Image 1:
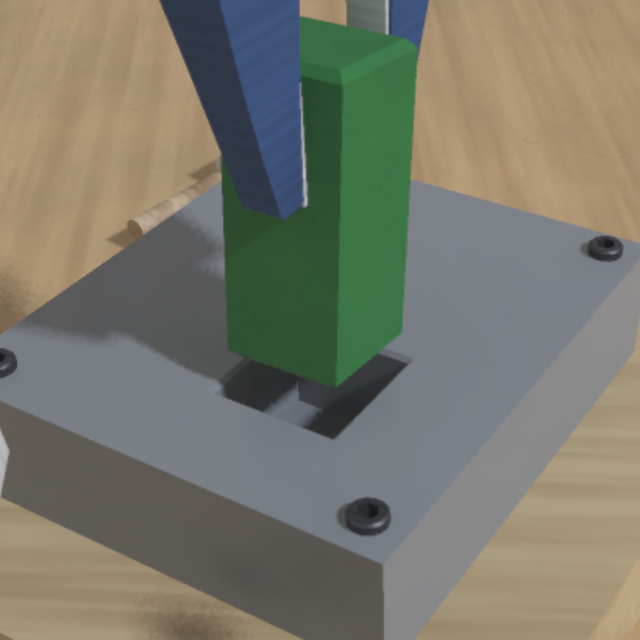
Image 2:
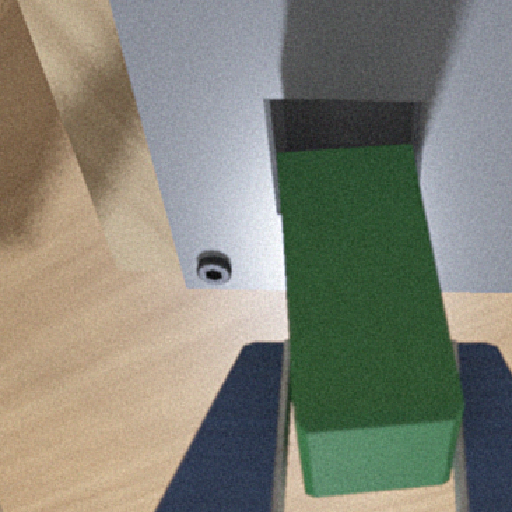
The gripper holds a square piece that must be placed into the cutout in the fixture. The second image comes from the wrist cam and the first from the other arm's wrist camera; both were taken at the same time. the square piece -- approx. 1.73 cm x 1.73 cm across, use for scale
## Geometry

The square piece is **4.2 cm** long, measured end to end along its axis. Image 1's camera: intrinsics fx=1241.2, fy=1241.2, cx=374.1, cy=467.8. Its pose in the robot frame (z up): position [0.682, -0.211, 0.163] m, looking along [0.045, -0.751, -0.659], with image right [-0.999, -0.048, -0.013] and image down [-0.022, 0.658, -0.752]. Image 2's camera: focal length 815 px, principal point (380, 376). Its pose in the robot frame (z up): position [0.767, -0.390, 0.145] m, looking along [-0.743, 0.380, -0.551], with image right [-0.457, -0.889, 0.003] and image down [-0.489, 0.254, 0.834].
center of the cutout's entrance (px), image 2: (346, 162)

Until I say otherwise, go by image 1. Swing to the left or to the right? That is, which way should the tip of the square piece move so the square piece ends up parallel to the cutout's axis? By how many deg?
3° right

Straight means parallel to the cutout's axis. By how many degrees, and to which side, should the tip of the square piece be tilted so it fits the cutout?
3° to the right
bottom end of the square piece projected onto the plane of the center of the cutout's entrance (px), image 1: (317, 376)
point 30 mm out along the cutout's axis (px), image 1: (300, 181)
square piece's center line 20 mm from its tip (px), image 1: (317, 213)
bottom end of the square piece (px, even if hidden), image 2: (345, 192)
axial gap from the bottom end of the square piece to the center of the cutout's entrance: 4.8 mm
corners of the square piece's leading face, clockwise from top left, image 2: (286, 153), (401, 145), (397, 226), (295, 234)
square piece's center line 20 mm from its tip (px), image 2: (360, 306)
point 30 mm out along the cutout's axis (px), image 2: (341, 336)
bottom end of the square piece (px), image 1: (316, 348)
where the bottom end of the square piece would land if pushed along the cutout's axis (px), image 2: (346, 168)
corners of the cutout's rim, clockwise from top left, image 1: (213, 389), (293, 319), (407, 359), (332, 435)

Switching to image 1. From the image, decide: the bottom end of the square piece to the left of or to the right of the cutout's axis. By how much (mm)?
0.8 mm right

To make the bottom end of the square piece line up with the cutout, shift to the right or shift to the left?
left
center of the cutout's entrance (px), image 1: (312, 374)

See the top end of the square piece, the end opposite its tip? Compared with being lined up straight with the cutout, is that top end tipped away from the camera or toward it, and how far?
Away from the camera, 5 degrees.
